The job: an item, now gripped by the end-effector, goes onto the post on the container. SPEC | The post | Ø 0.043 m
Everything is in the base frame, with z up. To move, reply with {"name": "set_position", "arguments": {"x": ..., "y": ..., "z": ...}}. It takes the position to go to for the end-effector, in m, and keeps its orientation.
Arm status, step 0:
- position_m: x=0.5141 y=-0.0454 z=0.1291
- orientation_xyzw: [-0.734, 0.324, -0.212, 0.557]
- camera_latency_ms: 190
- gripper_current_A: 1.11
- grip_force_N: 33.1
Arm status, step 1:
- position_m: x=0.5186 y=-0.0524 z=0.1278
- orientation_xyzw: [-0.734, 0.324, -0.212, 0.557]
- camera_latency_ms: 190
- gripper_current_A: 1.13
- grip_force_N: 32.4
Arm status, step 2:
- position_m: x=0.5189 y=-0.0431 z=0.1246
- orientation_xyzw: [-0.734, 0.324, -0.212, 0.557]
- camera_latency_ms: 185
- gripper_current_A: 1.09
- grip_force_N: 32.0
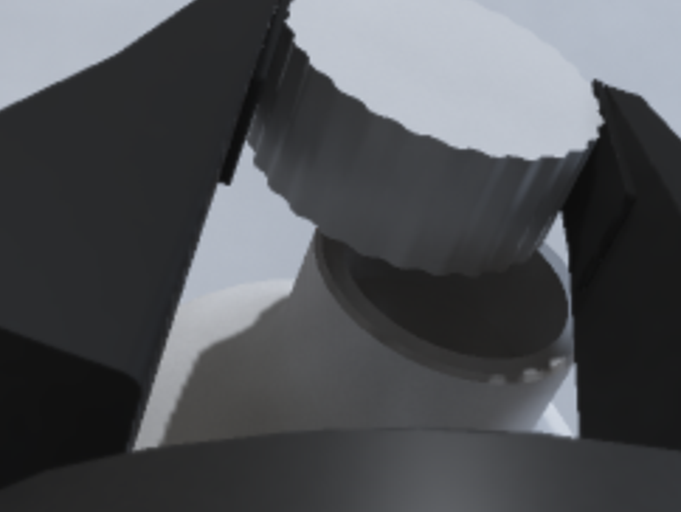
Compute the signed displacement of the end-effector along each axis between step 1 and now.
x=0.0003 y=0.0093 z=-0.0032

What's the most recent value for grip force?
32.0 N
